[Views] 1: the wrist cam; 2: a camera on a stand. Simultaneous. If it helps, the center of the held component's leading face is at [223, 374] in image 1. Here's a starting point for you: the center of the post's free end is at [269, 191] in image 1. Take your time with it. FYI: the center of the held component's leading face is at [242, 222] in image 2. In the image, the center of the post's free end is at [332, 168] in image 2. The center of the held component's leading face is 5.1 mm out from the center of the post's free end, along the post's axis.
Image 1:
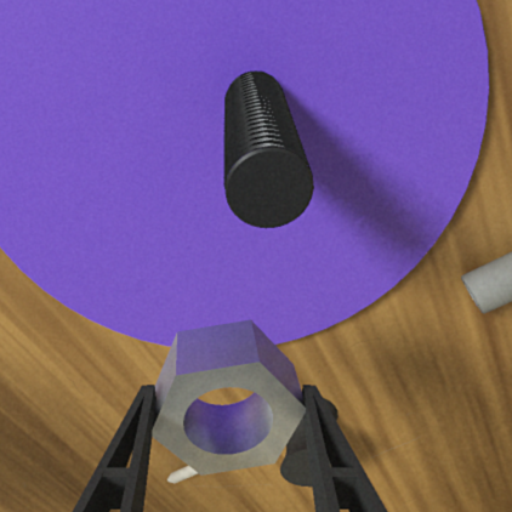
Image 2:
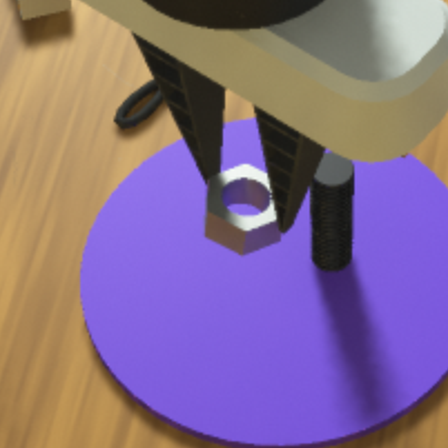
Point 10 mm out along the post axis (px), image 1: [274, 219]
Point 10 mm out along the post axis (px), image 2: [332, 151]
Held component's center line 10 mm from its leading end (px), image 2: [245, 203]
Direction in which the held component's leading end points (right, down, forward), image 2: [-0.16, 0.61, 0.77]
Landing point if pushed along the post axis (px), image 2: [242, 231]
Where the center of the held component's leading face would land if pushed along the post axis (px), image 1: [223, 357]
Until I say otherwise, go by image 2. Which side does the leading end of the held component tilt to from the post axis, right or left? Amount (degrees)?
Left, 8 degrees
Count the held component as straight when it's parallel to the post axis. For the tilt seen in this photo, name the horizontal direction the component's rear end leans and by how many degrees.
Right, 8°
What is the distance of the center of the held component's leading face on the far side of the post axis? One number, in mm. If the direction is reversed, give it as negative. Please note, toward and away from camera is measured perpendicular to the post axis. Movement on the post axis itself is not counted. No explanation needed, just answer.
-26.1
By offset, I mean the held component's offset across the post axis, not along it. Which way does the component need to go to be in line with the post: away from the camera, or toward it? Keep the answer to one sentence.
It needs to go away from the camera.
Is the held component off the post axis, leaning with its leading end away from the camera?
No
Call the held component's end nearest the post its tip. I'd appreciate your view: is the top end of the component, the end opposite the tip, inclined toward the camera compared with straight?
No
